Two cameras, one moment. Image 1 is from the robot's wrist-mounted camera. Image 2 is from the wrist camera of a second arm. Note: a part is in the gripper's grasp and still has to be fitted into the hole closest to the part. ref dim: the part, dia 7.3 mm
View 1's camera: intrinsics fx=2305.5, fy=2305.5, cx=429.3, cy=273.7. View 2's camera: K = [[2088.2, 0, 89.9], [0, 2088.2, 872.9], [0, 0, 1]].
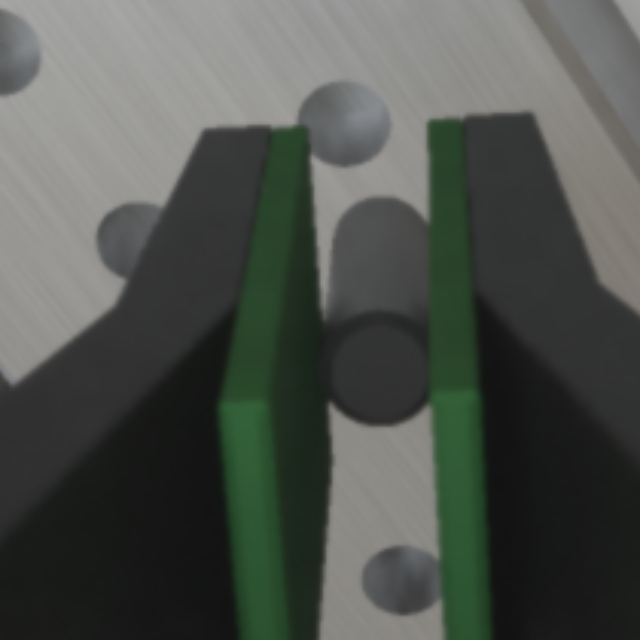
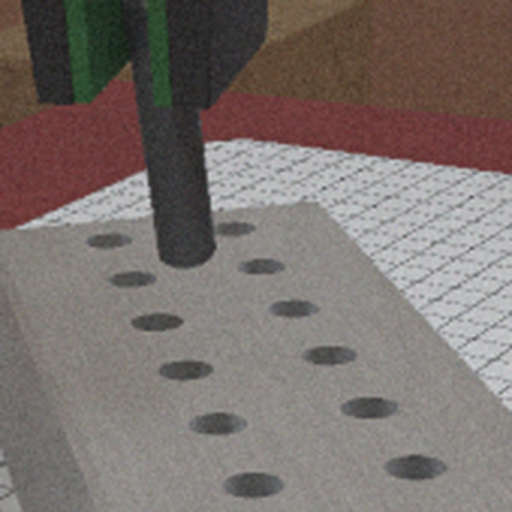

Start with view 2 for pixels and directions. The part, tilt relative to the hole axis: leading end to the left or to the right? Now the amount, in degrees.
6° right
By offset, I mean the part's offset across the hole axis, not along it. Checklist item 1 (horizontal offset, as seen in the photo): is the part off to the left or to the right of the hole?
Left
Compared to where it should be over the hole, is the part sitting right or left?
left
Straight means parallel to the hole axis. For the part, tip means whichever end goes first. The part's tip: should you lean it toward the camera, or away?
toward
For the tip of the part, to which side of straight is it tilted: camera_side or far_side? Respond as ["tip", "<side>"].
["tip", "far_side"]
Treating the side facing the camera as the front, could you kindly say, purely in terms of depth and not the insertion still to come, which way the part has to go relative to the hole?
Toward the front
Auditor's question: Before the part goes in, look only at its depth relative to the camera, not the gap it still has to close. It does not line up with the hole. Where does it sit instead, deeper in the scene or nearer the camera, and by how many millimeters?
Deeper in the scene, 1.1 mm
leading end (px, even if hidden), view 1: [382, 242]
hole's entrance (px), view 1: [344, 124]
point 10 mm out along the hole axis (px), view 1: [339, 176]
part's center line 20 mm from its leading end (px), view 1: [380, 312]
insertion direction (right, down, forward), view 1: [0.00, -0.46, 0.89]
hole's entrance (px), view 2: [217, 424]
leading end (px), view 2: [188, 257]
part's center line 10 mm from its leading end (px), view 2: [178, 182]
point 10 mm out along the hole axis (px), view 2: [216, 348]
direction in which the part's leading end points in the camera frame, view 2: [0.15, 0.69, 0.71]
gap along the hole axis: 21.4 mm
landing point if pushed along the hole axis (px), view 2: [191, 421]
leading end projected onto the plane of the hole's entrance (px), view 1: [387, 123]
